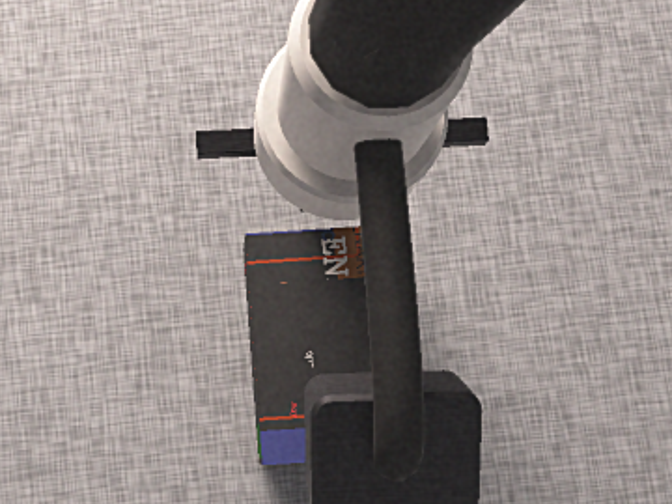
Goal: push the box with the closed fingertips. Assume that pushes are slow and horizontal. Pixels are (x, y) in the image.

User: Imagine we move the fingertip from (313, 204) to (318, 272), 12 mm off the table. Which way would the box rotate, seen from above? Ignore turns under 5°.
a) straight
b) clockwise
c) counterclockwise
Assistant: a
